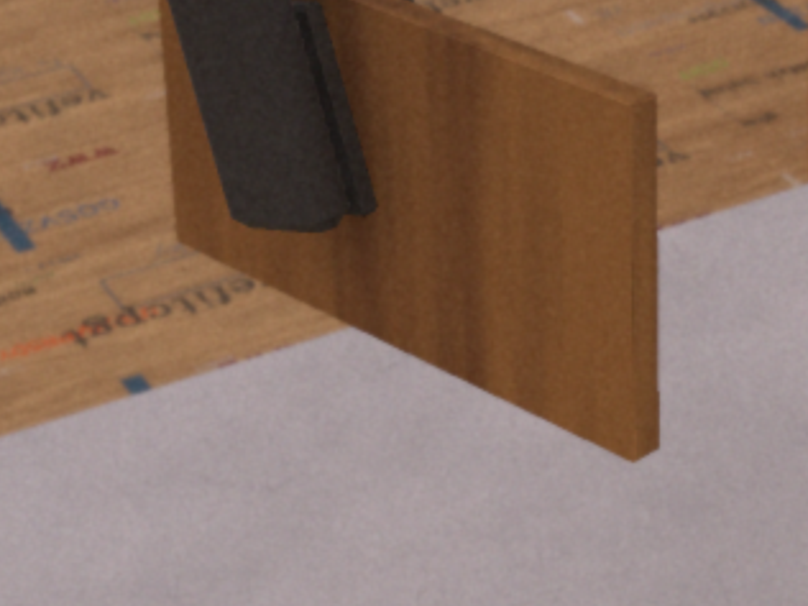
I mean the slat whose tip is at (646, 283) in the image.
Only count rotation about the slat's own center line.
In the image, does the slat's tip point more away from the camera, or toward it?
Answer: toward

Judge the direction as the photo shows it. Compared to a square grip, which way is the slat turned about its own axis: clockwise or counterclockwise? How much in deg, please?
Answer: clockwise, 3 degrees
